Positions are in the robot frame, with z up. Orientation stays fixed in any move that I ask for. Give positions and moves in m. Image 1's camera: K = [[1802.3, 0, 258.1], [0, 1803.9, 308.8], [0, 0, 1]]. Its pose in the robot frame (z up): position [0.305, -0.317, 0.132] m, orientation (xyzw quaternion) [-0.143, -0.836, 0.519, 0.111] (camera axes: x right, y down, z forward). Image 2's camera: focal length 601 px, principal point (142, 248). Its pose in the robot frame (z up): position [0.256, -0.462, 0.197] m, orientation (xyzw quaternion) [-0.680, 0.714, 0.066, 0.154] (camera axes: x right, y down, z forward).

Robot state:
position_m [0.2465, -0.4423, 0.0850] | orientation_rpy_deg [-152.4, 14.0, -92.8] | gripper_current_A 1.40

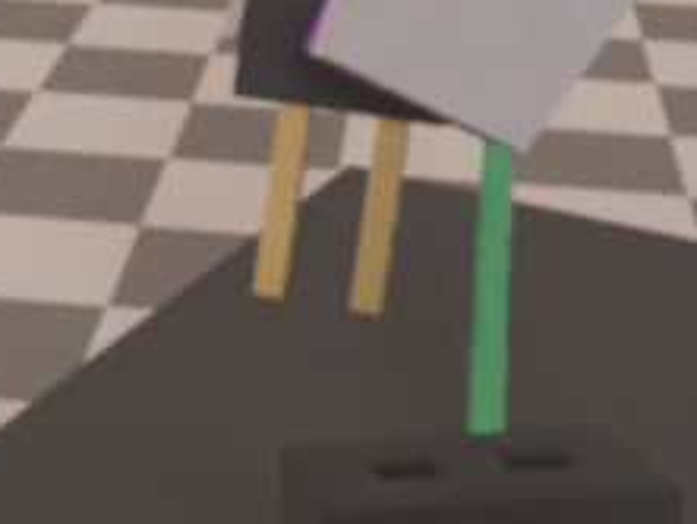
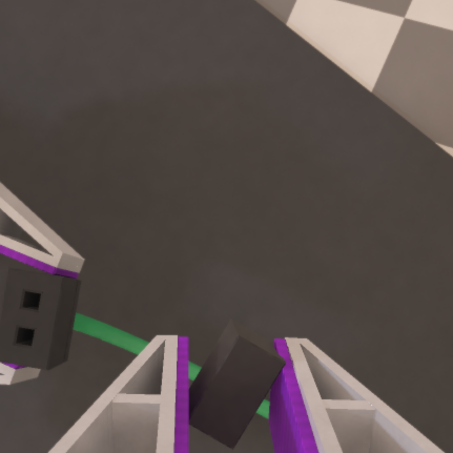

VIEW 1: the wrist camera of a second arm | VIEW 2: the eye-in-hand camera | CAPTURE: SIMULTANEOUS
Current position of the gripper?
[0.2465, -0.4423, 0.0850]
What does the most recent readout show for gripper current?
1.40 A
